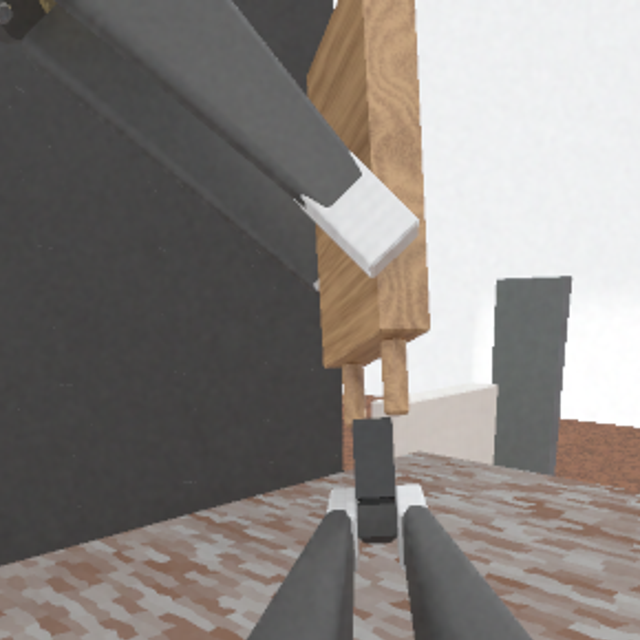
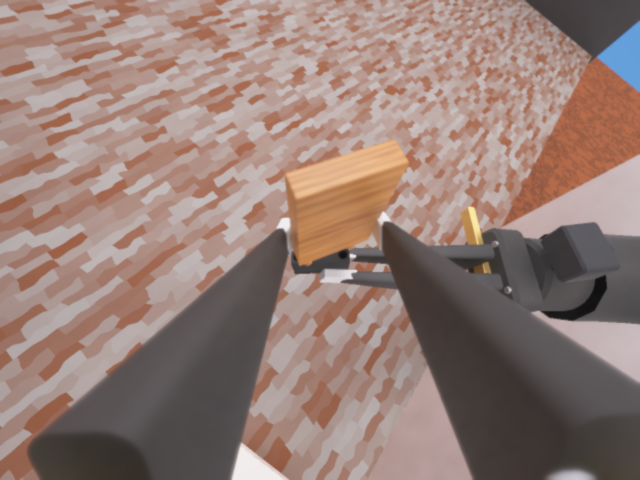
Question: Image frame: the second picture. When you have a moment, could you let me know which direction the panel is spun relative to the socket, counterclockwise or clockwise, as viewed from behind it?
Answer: Counterclockwise
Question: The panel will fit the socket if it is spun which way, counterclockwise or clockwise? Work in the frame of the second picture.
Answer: clockwise
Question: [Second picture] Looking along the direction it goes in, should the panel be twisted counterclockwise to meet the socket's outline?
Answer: No.
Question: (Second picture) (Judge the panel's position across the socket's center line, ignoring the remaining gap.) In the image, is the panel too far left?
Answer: No
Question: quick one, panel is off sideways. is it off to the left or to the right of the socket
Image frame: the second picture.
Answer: to the right
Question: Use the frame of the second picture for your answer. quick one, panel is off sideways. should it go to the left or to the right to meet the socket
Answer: to the left
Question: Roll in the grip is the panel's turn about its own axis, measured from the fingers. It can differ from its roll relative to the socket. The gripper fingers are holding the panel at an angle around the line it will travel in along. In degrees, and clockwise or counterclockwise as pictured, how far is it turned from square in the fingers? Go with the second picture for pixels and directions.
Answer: 20 degrees, counterclockwise
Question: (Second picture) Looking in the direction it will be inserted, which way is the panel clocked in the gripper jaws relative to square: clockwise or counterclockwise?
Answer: Counterclockwise
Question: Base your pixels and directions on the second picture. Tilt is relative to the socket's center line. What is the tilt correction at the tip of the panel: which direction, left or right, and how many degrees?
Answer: Right, 4°
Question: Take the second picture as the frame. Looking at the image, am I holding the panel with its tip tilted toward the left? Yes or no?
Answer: Yes
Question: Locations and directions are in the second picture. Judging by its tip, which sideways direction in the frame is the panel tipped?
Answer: Left
